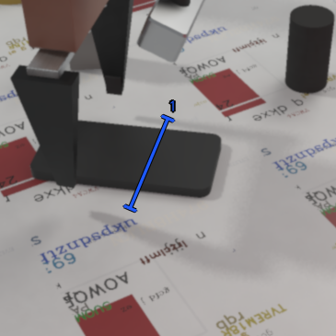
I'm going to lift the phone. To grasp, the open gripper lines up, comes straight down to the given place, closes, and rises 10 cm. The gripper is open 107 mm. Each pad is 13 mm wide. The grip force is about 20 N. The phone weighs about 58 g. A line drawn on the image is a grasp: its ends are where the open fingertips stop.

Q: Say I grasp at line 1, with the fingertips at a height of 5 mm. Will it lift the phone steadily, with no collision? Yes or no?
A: Yes
